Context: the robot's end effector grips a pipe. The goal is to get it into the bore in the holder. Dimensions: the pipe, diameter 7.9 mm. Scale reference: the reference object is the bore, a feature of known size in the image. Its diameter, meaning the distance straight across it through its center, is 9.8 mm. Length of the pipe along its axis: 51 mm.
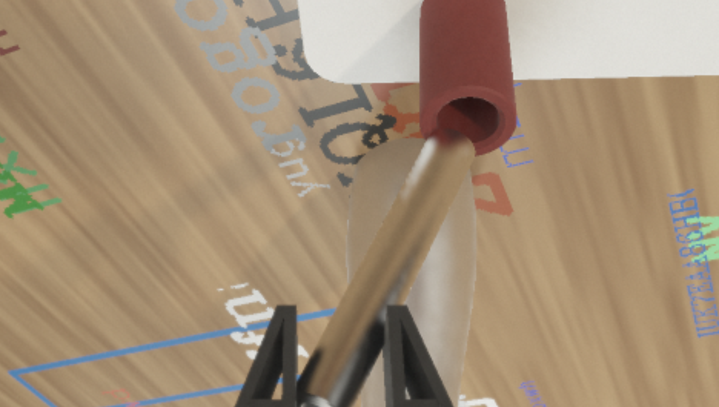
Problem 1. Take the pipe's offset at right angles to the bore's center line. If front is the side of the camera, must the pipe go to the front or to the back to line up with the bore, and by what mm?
To the front, 3.3 mm.
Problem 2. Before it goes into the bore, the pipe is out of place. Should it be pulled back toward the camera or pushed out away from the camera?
Pulled back
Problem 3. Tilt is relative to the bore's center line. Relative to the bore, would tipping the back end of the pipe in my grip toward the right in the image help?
Yes
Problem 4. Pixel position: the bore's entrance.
[468, 124]
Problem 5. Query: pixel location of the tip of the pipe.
[451, 147]
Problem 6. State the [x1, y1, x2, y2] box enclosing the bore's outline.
[436, 100, 500, 147]
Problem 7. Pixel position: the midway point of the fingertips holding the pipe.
[340, 327]
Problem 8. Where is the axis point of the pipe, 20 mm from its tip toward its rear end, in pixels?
[405, 237]
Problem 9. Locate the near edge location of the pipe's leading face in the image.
[450, 128]
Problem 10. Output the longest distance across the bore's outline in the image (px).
64
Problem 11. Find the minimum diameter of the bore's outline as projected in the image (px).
46
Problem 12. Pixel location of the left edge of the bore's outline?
[436, 126]
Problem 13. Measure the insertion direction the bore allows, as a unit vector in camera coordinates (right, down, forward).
[0.08, -0.75, 0.65]
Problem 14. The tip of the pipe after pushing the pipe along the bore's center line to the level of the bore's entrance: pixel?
[450, 141]
